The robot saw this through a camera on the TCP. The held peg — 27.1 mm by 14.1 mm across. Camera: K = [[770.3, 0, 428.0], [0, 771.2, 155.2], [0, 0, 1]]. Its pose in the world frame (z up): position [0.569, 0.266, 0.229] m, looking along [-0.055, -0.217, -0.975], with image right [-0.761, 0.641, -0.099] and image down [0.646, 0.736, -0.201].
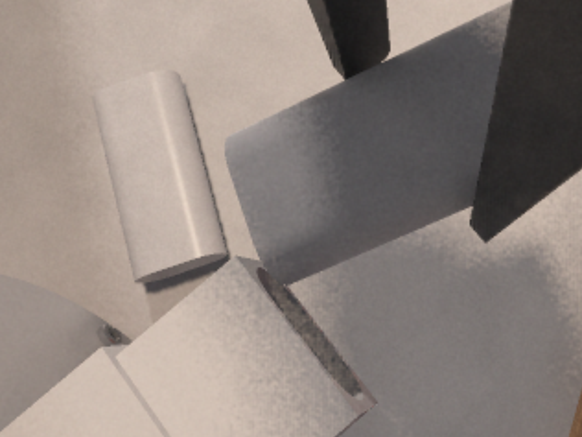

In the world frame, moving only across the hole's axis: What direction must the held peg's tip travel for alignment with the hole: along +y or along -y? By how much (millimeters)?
21 mm +y
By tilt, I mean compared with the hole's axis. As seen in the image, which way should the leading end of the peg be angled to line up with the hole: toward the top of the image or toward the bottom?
bottom
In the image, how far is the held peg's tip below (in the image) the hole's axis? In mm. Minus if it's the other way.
-21
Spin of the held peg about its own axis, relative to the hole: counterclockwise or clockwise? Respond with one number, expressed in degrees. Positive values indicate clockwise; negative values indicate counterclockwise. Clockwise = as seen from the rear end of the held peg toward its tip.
1
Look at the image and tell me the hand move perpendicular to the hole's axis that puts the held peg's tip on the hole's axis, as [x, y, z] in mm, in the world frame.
[0.0, 20.6, -2.2]
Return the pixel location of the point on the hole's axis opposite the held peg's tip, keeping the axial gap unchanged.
(340, 305)
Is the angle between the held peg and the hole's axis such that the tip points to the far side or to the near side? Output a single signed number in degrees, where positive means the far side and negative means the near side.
14
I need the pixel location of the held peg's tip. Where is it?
(261, 208)
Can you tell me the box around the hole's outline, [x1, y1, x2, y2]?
[256, 267, 363, 399]
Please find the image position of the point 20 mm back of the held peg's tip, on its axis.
(367, 160)
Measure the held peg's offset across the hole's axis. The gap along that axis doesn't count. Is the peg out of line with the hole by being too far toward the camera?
No
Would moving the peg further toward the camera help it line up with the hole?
Yes
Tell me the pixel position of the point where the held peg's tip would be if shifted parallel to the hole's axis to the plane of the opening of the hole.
(230, 234)
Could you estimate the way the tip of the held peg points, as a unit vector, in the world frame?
[0.93, -0.32, -0.16]
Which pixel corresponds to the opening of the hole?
(309, 332)
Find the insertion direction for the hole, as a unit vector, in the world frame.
[1.00, 0.00, 0.00]
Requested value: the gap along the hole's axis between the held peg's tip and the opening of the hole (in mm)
6
